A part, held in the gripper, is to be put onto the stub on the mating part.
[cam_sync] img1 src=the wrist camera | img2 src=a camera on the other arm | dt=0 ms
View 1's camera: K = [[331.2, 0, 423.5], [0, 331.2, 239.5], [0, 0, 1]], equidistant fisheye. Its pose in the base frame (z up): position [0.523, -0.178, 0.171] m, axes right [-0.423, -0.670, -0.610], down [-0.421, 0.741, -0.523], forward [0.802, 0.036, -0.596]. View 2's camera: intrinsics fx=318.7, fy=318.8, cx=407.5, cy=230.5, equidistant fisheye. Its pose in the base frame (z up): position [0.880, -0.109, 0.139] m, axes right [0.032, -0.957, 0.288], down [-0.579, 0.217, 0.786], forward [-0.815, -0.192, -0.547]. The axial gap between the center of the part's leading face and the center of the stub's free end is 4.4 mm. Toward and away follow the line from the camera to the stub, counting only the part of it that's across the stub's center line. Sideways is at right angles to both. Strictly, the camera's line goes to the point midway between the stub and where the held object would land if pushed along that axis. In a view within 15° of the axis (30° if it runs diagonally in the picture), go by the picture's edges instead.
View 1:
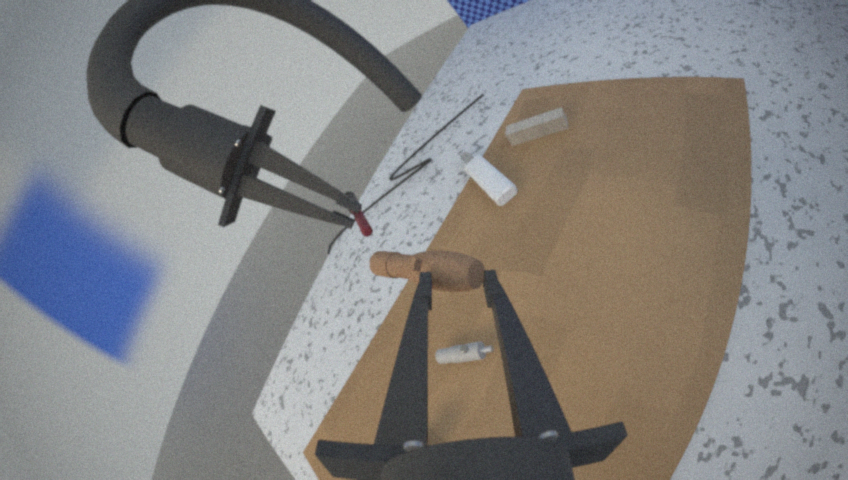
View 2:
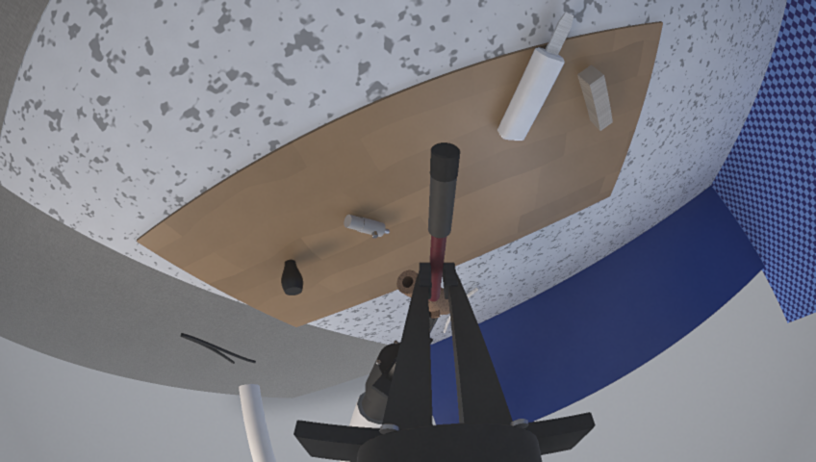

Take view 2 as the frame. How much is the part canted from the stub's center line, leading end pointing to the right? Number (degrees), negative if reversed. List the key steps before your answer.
Leading end at [407, 281]
50 mm back along its center line: [435, 299]
If it were straight, that would be at [408, 318]
The difference has a component of 26.3 px to the right
At about 1.31 px/mm, that's 26.3 / 1.31 = 20.1 mm
Its rear end leans asin(20.1 / 50) = 24° that way, so its leading end points to the left
=> -24
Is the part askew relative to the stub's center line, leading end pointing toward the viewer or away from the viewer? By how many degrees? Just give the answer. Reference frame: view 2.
Toward, 19°
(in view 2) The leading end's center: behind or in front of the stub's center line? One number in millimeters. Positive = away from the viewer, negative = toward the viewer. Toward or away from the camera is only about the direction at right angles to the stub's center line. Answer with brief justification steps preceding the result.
View 2: leading end at [407, 281], stub at [433, 297]
View 1: leading end at [379, 263], stub at [367, 231]
Let g be the gap along the axis, d the offset away from view 2's camera, and s the offset to the right in view 2
s ≈ -16.1 mm
In view 2 it looks -8.3 mm out along the axis: 0.53 g - 0.85 d - 0.07 s = -8.3
In view 1 it looks 21.2 mm out along the axis: 0.36 g + 0.7 d - 0.62 s = 21.2
Solving: g = 4.3 mm, d = 13.8 mm
=> 13.8
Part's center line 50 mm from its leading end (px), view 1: [435, 269]
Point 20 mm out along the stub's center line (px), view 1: [373, 242]
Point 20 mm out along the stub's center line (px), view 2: [431, 313]
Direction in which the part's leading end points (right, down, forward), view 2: [-0.43, -0.40, -0.81]
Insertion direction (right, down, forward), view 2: [-0.01, -0.69, -0.72]
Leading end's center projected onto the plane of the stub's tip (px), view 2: [407, 278]
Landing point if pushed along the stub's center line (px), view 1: [377, 260]
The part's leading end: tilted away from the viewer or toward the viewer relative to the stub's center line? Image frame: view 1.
Away
